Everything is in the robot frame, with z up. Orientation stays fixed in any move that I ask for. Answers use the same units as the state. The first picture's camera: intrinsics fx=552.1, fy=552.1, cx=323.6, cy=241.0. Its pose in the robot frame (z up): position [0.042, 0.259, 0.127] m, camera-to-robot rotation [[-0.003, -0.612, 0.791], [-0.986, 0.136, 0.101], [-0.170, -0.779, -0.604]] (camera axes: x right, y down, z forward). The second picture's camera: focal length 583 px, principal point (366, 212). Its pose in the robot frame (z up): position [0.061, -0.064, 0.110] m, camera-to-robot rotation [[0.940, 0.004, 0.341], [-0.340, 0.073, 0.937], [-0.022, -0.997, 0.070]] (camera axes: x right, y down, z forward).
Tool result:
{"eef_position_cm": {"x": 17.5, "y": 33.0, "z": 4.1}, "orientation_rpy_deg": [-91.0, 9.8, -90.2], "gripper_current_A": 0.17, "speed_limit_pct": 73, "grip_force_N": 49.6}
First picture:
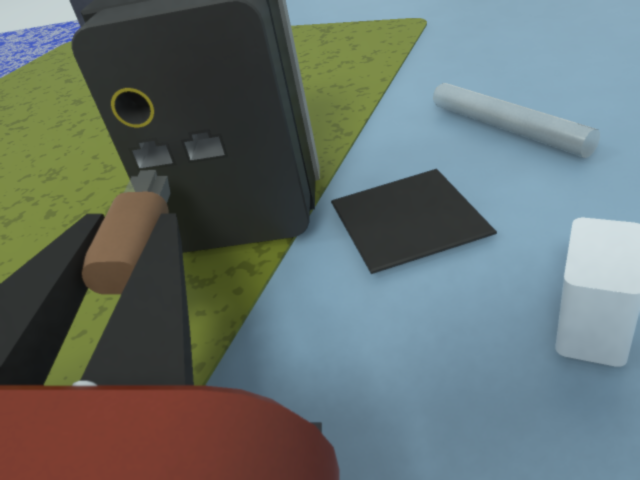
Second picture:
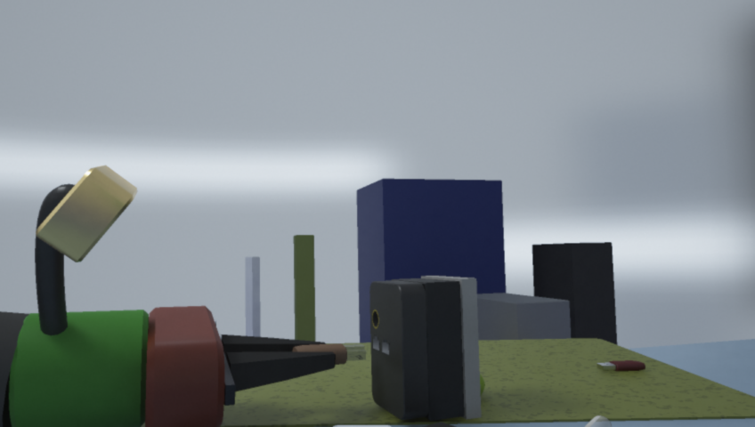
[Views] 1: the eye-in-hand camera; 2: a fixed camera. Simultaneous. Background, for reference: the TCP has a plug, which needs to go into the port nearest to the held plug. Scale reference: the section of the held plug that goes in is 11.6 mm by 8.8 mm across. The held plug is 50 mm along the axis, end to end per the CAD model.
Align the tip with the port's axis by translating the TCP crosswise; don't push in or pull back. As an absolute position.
{"x": 17.5, "y": 33.0, "z": 4.6}
